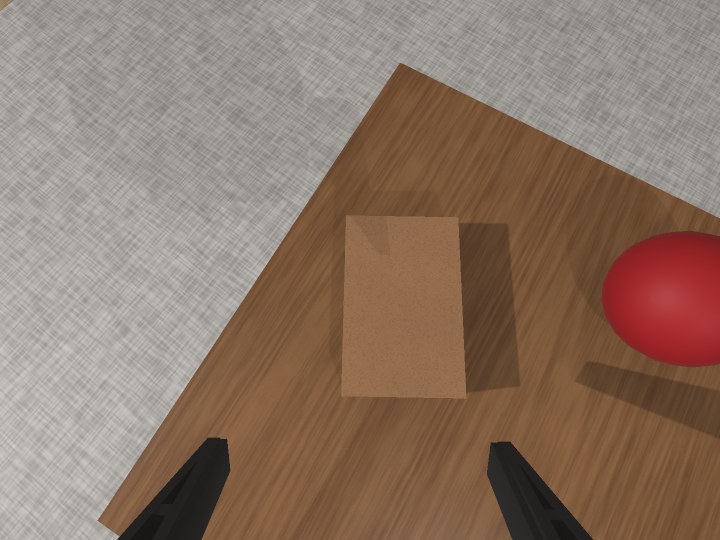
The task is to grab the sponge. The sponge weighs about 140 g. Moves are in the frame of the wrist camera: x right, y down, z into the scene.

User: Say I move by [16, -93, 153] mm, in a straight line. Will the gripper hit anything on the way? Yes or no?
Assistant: Yes

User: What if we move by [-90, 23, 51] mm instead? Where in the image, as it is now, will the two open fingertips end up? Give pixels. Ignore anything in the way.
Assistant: [50, 452] and [226, 454]

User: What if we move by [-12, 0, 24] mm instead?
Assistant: [219, 420] and [430, 423]
